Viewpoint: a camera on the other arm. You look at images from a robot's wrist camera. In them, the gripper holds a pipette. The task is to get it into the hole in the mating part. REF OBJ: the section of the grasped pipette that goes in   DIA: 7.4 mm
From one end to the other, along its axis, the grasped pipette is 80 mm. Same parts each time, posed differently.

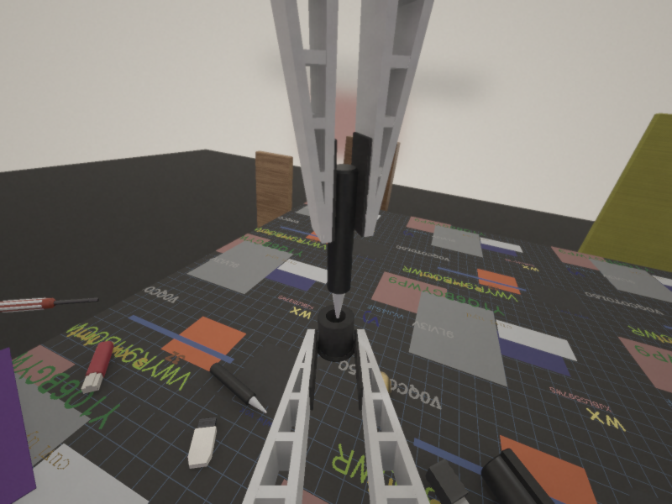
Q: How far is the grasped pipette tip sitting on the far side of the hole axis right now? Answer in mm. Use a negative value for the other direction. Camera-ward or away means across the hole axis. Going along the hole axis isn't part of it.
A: -3.7
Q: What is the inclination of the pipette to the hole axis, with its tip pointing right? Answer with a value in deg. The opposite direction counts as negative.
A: -1

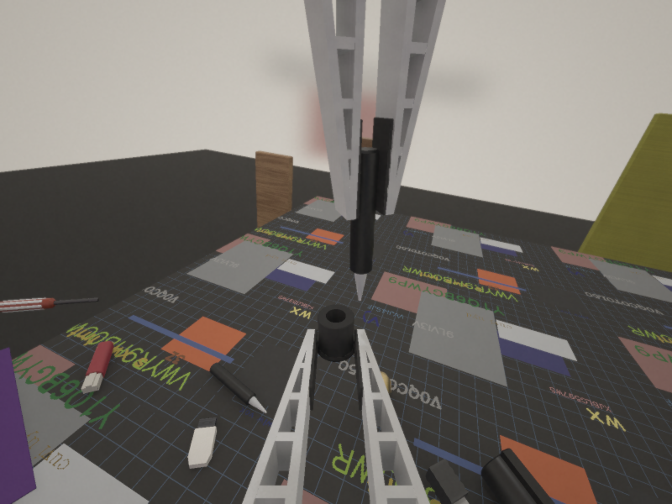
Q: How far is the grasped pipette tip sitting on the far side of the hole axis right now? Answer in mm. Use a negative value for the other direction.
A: 6.0
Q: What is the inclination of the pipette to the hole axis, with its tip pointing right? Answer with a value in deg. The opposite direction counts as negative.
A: 0

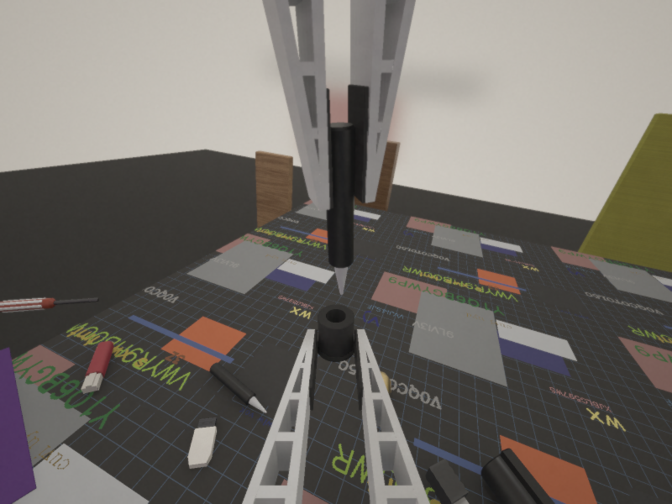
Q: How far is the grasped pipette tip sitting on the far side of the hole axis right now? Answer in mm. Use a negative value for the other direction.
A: -3.5
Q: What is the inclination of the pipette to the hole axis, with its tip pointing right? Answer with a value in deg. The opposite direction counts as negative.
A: 1

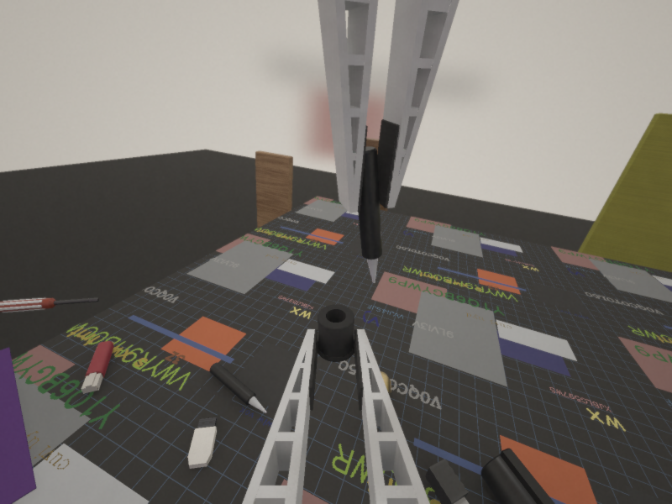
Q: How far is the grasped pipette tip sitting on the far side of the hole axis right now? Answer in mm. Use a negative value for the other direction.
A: 26.8
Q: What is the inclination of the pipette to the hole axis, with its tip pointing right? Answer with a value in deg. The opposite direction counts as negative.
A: 7

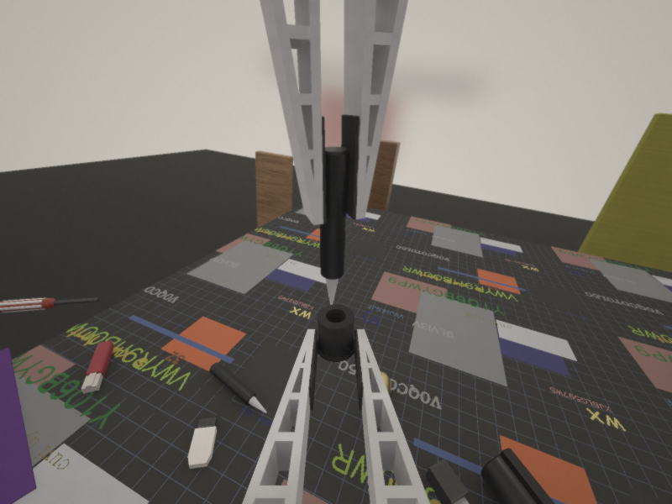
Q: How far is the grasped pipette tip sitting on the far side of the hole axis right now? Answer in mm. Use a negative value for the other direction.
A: 0.0
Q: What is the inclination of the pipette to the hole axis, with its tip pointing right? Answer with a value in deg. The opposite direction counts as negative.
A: -1

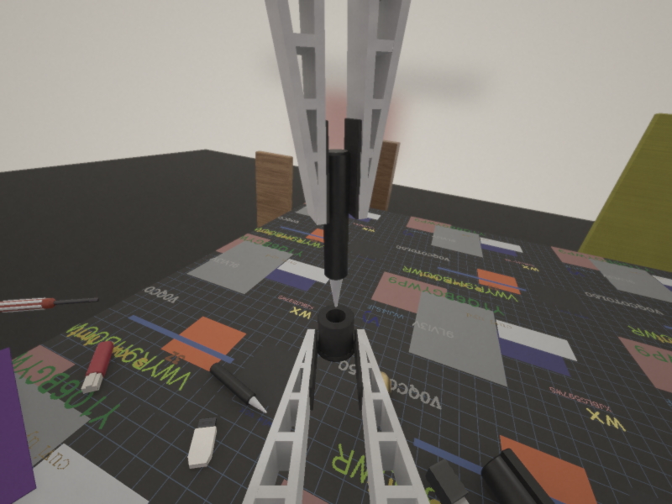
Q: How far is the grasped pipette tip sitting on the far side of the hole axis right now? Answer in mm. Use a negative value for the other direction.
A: 0.0
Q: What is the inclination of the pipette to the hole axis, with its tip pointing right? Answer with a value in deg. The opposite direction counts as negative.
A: 0

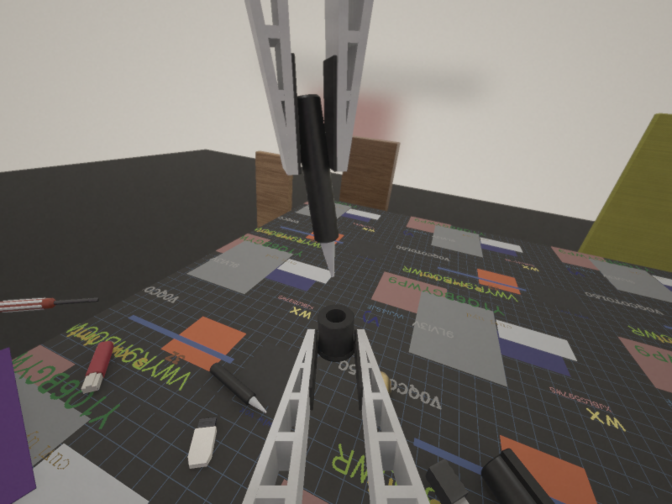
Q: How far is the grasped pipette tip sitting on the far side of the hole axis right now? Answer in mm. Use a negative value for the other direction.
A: -2.2
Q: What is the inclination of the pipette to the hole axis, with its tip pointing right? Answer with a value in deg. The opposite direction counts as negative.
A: 7

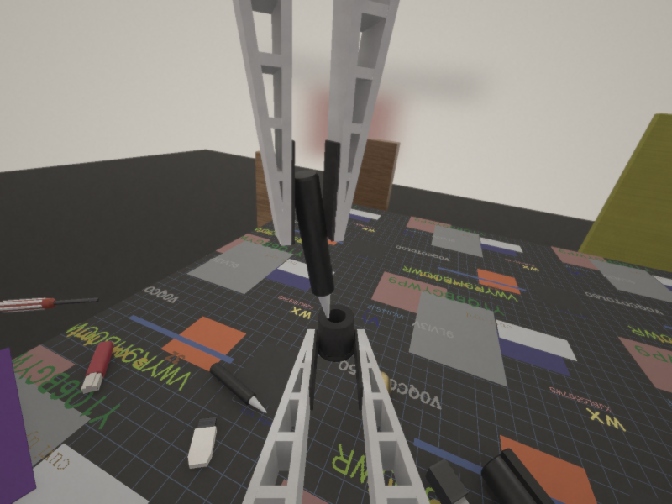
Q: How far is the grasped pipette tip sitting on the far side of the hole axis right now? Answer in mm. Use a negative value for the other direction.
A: -1.7
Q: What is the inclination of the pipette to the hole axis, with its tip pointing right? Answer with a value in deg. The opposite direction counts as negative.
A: 6
